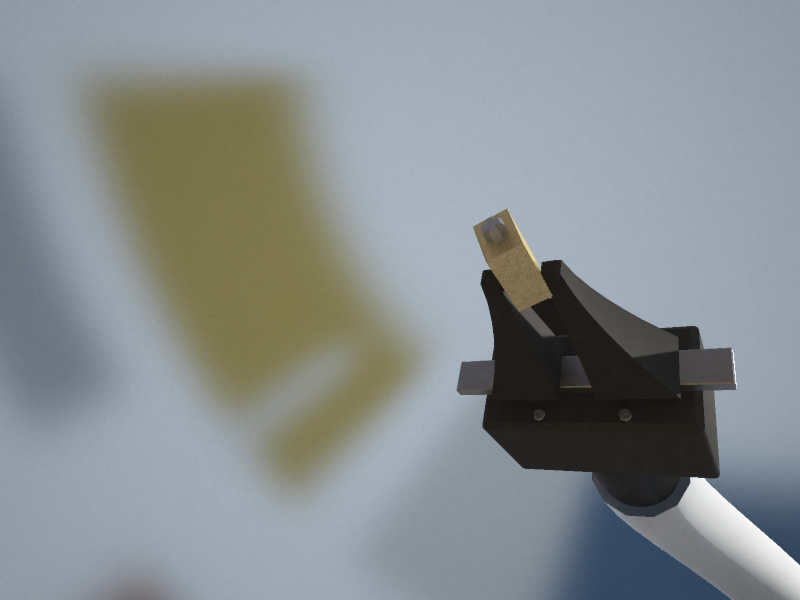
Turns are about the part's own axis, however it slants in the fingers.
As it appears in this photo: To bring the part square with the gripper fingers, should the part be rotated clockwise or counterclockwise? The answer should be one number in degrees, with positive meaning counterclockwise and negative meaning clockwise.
-24
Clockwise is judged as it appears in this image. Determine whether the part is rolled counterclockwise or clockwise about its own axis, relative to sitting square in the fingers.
Counterclockwise
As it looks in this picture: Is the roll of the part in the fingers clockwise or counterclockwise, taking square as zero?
Counterclockwise
